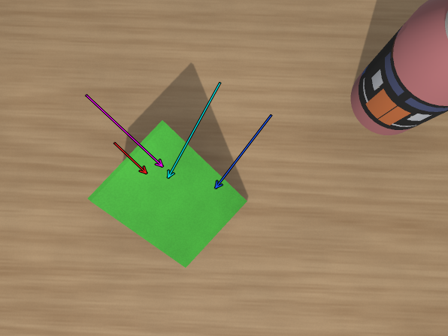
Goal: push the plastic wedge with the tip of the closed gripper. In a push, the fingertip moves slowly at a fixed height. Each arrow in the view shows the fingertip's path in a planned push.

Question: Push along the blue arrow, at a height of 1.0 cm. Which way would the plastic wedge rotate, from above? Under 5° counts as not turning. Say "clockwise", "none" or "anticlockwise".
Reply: clockwise
